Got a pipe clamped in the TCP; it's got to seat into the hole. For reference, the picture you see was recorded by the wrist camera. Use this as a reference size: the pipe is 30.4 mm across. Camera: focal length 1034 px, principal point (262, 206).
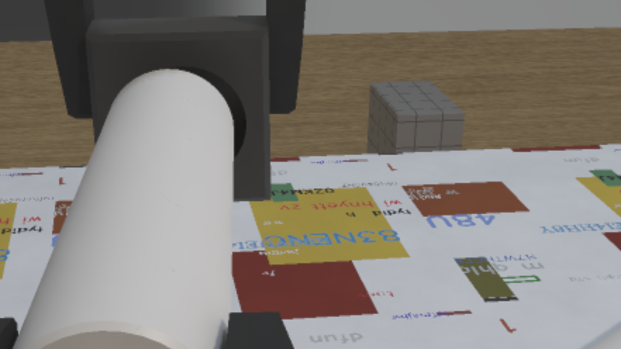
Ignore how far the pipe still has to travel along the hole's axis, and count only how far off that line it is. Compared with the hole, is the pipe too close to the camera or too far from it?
Too close

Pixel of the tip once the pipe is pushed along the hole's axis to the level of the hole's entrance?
(174, 108)

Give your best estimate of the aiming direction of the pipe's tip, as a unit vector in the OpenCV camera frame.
[-0.02, -0.37, 0.93]

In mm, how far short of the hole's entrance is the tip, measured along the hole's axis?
17 mm

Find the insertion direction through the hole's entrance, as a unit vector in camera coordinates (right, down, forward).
[-0.03, -0.40, 0.91]

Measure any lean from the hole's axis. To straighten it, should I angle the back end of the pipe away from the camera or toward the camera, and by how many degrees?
Away from the camera, 1.9 degrees

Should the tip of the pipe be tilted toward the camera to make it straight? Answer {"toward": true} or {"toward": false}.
{"toward": true}

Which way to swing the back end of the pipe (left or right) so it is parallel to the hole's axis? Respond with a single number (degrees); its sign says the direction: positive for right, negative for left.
0.8

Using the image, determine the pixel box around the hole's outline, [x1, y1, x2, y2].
[125, 66, 246, 180]

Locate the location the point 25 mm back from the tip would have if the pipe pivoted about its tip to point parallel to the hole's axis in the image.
(164, 169)

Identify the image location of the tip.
(170, 131)

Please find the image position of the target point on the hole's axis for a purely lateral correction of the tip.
(183, 148)
